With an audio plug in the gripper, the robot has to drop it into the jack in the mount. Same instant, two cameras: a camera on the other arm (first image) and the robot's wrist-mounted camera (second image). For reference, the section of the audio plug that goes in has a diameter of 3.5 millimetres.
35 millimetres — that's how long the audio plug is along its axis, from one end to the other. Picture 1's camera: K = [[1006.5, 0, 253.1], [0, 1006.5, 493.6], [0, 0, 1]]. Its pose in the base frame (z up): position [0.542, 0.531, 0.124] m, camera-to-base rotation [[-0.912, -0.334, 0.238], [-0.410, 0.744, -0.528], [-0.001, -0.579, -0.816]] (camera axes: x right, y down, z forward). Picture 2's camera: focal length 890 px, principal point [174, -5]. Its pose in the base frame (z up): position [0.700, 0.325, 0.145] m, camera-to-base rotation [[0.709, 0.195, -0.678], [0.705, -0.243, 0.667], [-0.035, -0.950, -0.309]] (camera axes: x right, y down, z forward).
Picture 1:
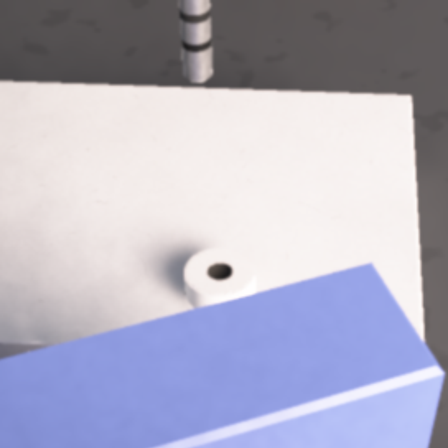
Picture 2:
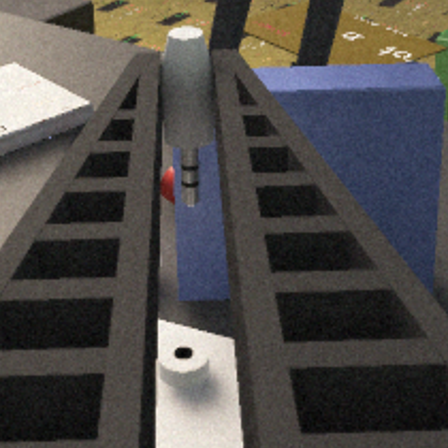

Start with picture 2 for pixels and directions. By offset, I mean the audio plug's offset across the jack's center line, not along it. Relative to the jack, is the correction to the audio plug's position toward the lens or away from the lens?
Toward the lens
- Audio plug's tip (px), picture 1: [197, 76]
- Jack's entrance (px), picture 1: [219, 271]
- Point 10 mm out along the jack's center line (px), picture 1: [217, 218]
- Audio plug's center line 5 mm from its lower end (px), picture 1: [195, 37]
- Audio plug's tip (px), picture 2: [191, 202]
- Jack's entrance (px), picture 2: [183, 353]
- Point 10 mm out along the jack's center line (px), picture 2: [181, 311]
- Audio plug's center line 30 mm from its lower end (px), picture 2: [186, 58]
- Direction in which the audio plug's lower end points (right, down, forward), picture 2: [0.03, 0.95, 0.31]
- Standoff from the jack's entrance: 33.6 mm
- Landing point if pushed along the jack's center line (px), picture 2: [195, 346]
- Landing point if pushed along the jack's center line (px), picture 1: [208, 284]
